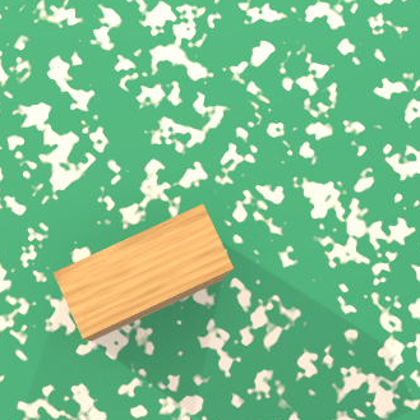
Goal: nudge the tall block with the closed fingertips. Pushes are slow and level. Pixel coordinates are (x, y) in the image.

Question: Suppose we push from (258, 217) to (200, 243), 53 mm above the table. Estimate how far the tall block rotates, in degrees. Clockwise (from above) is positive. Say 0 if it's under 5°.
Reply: 0
